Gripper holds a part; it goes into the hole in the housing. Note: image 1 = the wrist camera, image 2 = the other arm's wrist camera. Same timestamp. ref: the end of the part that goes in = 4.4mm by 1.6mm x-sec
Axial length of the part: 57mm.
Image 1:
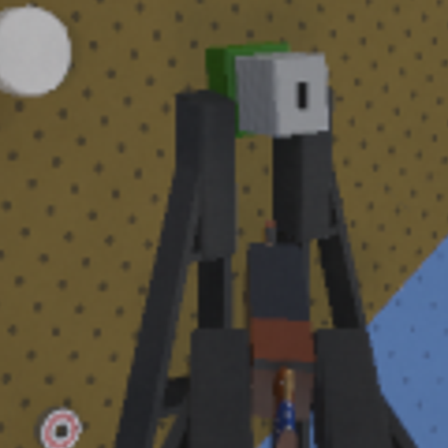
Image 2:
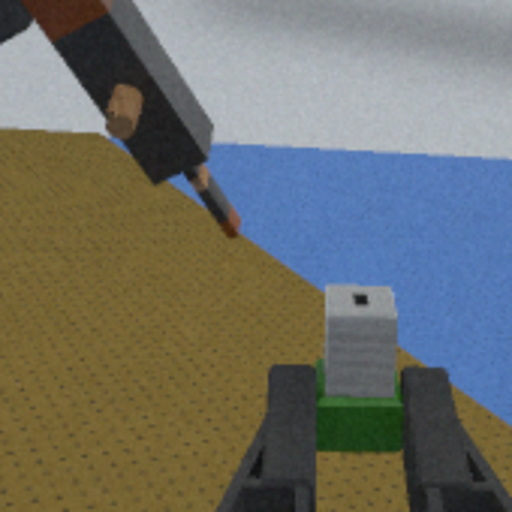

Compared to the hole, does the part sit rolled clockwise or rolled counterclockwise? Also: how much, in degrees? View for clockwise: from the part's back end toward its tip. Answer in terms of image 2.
Can't tell exactly from this view: somewhere between 10.0° clockwise and 26.0° counterclockwise. I'd look again from closer, or from another side.
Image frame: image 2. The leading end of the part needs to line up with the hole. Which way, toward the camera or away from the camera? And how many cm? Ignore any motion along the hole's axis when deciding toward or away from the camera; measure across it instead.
Away, 1.89 cm
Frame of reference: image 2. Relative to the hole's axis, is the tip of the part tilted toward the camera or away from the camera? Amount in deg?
Away, 17.1°
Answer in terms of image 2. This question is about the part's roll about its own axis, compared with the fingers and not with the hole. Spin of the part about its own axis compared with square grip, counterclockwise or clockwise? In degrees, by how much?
Hard to tell from this view: somewhere between 13.0° clockwise and 23.0° counterclockwise. A closer look or another angle would help.
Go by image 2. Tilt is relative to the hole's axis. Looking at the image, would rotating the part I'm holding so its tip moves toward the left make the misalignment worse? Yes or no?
No
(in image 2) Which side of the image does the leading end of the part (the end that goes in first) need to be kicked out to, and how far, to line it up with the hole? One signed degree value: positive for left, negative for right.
28.4°
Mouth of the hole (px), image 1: (302, 95)
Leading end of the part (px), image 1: (268, 230)
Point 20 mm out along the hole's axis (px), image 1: (367, 103)
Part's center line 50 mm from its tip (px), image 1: (283, 414)
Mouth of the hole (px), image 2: (360, 299)
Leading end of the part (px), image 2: (235, 229)
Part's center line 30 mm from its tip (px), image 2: (110, 46)
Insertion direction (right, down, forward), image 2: [-0.02, 0.94, 0.35]
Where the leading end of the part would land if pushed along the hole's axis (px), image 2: (236, 345)
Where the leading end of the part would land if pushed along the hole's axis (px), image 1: (217, 214)
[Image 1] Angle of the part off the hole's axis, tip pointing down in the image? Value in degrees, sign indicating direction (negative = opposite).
-23.0
